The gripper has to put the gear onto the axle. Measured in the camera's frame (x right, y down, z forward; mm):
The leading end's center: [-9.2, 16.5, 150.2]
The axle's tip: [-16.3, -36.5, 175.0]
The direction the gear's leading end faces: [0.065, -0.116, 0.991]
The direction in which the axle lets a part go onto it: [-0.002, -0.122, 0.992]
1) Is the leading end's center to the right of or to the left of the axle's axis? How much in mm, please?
Right, 7.1 mm
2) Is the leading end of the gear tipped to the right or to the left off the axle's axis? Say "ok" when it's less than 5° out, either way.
ok
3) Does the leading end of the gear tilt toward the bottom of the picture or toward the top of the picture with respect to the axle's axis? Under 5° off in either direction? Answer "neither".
neither
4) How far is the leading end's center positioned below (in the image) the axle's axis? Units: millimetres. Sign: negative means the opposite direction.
49.5
